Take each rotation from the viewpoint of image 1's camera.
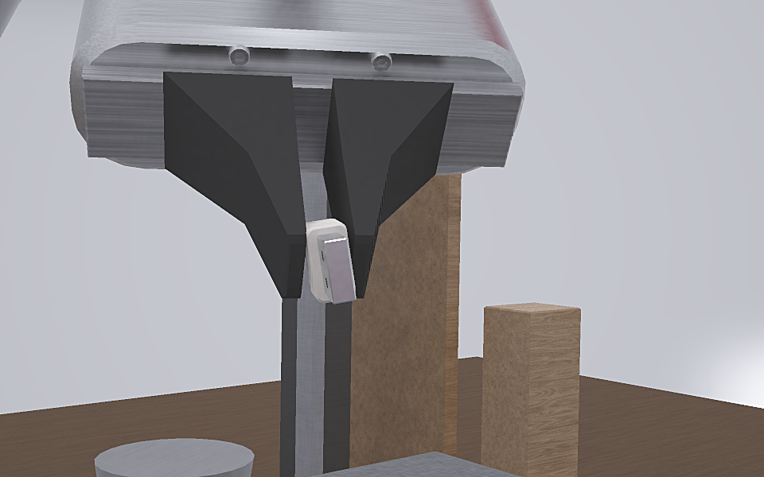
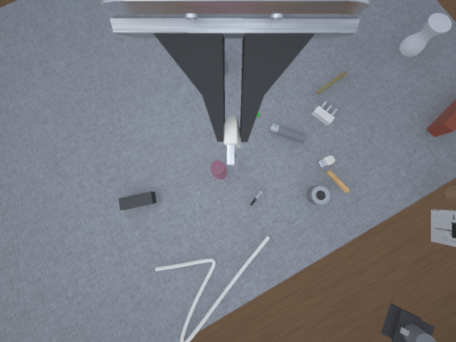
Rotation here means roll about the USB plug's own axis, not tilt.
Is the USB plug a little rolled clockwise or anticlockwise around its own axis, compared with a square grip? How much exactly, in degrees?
Anticlockwise, 9.9°
